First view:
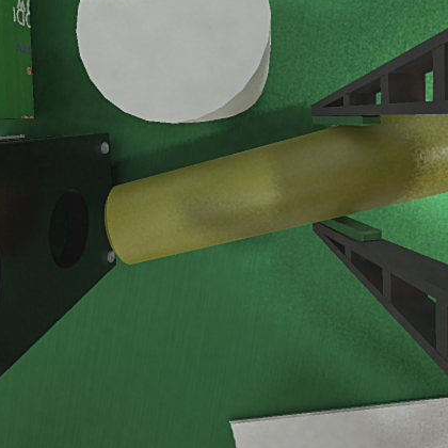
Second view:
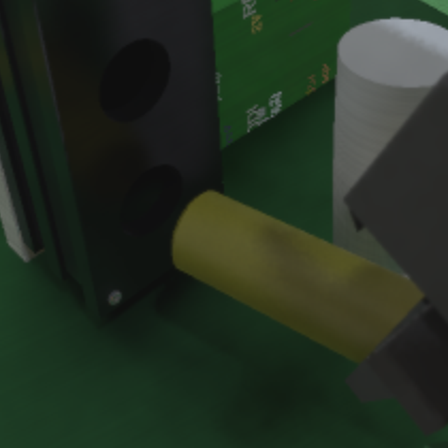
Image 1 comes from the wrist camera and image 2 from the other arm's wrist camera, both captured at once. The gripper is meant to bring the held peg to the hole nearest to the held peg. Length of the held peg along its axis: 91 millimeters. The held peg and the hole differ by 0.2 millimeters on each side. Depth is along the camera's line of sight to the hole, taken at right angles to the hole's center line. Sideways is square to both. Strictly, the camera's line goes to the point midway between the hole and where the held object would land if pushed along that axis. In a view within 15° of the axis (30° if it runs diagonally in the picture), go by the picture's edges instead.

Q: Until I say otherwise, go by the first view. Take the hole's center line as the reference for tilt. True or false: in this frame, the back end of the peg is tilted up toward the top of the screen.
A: True
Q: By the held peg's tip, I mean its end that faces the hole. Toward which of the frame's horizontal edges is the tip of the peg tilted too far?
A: Toward the bottom edge
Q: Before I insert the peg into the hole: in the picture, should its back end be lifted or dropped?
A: Dropped
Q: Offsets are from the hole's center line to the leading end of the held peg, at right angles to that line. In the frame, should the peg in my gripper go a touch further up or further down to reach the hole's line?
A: down
